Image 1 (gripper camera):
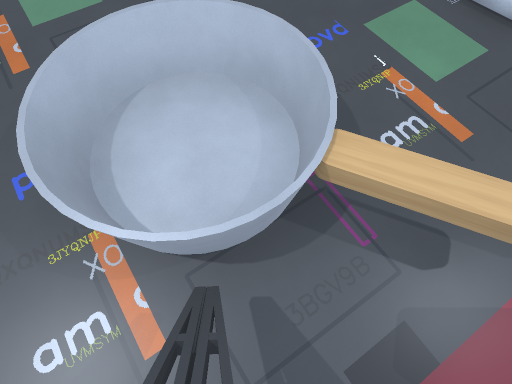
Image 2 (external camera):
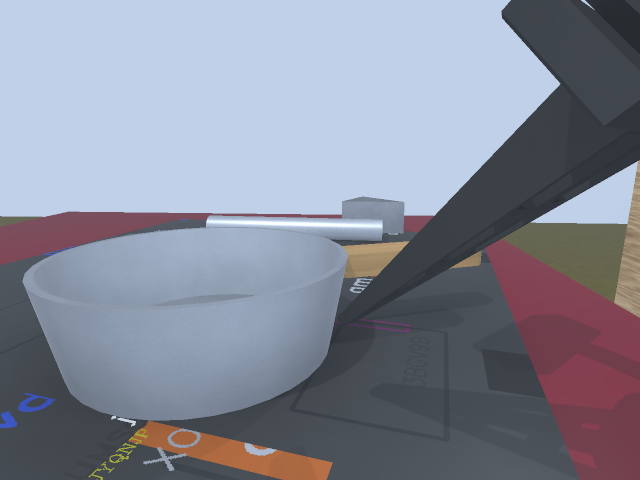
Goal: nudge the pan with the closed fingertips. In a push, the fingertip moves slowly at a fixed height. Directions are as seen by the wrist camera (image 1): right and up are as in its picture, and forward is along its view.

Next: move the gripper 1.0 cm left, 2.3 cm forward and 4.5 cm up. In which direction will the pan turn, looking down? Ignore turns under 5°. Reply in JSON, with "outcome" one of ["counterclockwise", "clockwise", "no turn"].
{"outcome": "no turn"}
